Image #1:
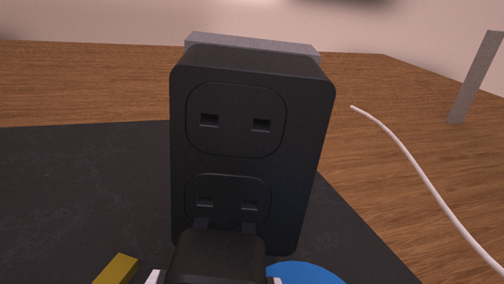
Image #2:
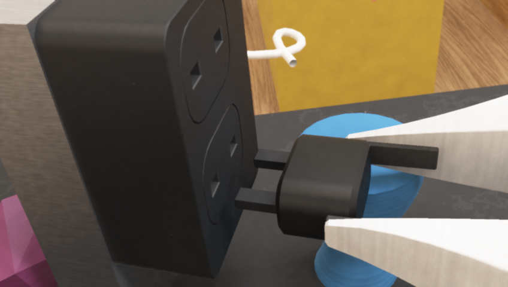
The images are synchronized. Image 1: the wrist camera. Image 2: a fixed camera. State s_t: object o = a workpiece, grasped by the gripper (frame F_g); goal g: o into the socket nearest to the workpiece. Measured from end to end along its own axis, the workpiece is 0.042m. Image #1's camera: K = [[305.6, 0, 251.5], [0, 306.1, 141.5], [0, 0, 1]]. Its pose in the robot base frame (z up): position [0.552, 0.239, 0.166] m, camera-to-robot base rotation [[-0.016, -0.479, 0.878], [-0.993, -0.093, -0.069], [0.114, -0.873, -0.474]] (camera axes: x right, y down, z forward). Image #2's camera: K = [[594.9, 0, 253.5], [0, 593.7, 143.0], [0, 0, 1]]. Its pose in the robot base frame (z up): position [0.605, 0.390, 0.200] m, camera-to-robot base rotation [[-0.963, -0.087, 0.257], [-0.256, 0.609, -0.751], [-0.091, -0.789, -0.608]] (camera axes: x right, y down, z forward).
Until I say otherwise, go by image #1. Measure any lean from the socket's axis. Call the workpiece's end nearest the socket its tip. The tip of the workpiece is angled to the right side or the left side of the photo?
It is angled to the right side.
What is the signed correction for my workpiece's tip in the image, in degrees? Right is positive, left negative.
-2.3°
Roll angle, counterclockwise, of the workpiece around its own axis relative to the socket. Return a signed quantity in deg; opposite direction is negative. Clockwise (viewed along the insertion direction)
-0.2
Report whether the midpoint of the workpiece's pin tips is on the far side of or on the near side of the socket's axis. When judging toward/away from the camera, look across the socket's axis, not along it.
Far side
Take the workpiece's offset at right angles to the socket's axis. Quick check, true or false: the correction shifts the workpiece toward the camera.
True
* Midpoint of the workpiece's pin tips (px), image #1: (225, 222)
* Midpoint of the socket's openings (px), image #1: (227, 203)
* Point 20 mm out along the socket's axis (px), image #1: (225, 233)
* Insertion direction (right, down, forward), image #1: [-0.02, -0.48, 0.88]
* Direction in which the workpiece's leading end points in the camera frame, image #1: [0.02, -0.46, 0.89]
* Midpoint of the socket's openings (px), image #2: (224, 163)
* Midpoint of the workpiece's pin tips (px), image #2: (246, 177)
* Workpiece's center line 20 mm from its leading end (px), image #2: (301, 183)
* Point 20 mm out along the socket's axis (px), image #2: (279, 168)
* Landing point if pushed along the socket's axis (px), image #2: (226, 174)
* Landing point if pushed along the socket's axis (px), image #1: (226, 211)
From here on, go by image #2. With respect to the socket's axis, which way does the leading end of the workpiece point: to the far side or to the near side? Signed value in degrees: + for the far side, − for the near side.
2.4
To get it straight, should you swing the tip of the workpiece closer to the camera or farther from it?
closer
